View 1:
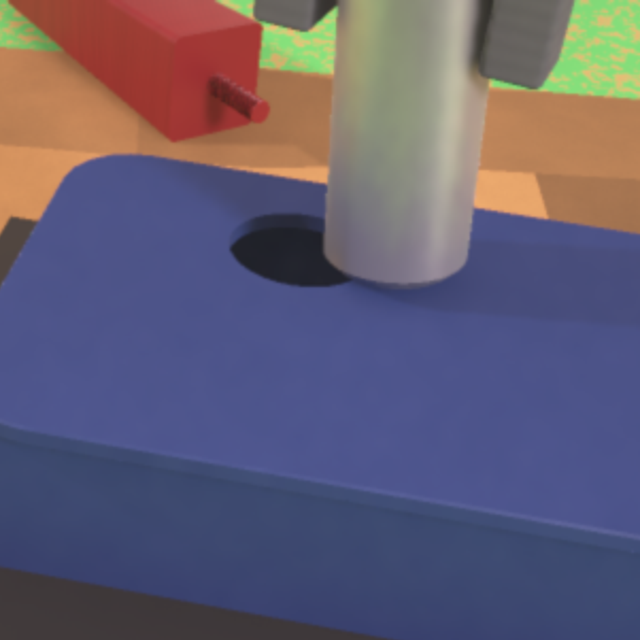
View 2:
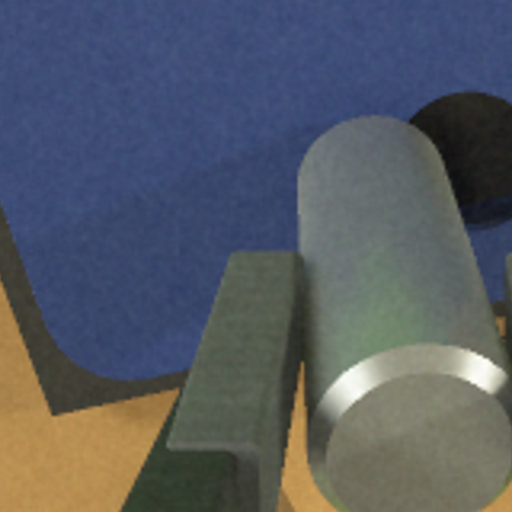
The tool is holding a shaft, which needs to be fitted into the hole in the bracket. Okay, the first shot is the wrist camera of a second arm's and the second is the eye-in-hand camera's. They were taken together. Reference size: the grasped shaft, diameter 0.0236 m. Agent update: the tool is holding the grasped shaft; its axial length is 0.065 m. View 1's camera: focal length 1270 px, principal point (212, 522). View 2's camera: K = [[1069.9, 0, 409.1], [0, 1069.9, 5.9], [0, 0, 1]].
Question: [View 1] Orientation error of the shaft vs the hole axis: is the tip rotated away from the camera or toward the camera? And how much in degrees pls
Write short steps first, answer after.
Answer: If it were straight, the shaft would be seen about 61° from end-on
It's seen about 65° from end-on
Its rear end leans 65 - 61 = 4° away from the camera, so its tip points toward the camera
So: 4° toward
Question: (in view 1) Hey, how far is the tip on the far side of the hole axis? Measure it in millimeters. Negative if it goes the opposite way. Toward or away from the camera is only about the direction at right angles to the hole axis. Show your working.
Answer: View 1: tip at (394, 262), hole at (300, 248)
View 2: tip at (370, 179), hole at (468, 163)
Let g be the gap along the axis, d the offset away from view 1's camera, and s the offset to the right in view 1
s ≈ 15.9 mm
In view 1 it looks 0.0 mm out along the axis: 0.87 g + 0.49 d - 0.02 s = 0.0
In view 2 it looks 0.5 mm out along the axis: 0.39 g + 0.92 d + 0.1 s = 0.5
Solving: g = 1.4 mm, d = -1.8 mm
So: -1.8
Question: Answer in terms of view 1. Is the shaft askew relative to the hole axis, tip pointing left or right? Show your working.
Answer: Tip at (394, 262)
30 mm back along its center line: (410, 80)
If it were straight, that would be at (430, 87)
The difference has a component of 20.1 px left
At about 6.63 px/mm, that's 20.1 / 6.63 = 3.0 mm
Its rear end leans asin(3.0 / 30) = 6° that way, so its tip points right
So: right
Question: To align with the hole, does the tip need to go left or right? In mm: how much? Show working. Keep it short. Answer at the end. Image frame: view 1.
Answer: Tip at (394, 262), hole at (300, 248)
Gap along the axis ≈ 1.3 mm
Pushed straight in, it lands at (392, 269)
Its miss has a component of 94.5 px right
Scale that way ≈ 5.96 px/mm
Offset = 94.5 / 5.96 = 15.9 mm
So: 15.9 mm left
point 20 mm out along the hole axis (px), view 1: (316, 137)
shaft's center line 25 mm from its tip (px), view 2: (385, 258)
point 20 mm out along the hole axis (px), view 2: (476, 217)
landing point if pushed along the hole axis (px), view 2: (371, 175)
